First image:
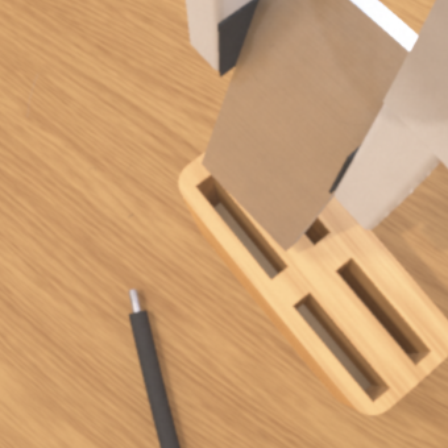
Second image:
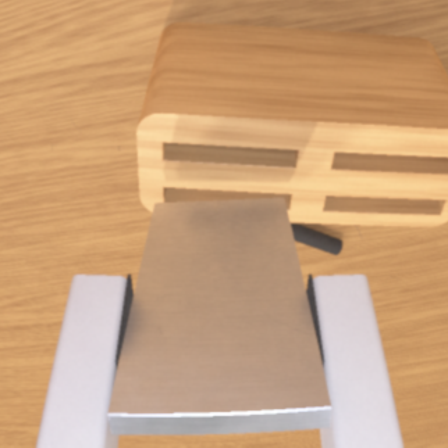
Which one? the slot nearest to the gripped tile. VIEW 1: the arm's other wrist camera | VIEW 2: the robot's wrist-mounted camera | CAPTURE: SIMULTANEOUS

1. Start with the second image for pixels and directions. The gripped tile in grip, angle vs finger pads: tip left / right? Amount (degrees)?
0°
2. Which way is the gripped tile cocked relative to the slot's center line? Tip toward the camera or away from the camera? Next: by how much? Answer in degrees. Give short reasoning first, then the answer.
If it were straight, the gripped tile would be seen about 44° from end-on
It's seen about 25° from end-on
Its rear end leans 44 - 25 = 19° toward the camera, so its tip points away from the camera
Answer: away, 19°
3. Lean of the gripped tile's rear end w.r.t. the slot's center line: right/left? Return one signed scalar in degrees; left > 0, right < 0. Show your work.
Tip at (219, 208)
50 mm back along its center line: (219, 290)
If it were straight, that would be at (212, 335)
The difference has a component of 5.3 px right
At about 3.88 px/mm, that's 5.3 / 3.88 = 1.4 mm
Its rear end leans asin(1.4 / 50) = 2° that way, so its tip points left
Answer: -2
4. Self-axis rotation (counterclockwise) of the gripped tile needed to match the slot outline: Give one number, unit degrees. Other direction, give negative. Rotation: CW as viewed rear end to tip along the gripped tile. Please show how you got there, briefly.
Across its tip, its midline runs from (155, 210) to (284, 205)
Matched to the slot, that would run from (155, 205) to (284, 210)
So it's rolled about 5° counterclockwise
Answer: -5
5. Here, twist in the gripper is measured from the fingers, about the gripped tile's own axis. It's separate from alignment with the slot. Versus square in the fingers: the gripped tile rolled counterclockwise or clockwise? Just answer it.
counterclockwise
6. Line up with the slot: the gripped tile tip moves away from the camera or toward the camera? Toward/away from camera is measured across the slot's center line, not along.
away
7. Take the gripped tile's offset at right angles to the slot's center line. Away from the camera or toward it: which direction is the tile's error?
Toward the camera.
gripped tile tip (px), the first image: (248, 202)
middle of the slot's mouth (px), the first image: (240, 225)
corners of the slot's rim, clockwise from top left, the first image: (195, 186), (211, 173), (288, 266), (271, 279)
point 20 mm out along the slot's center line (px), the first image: (238, 211)
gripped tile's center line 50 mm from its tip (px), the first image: (292, 122)
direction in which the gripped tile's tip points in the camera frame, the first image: [-0.21, 0.51, 0.83]
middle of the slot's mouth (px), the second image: (227, 199)
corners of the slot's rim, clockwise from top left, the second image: (163, 187), (292, 194), (289, 210), (163, 203)
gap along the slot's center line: 10.5 mm
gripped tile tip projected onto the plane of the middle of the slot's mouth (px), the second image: (221, 186)
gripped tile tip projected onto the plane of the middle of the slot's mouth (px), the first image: (249, 210)
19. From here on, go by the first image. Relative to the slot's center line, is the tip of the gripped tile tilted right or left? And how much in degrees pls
left, 16°
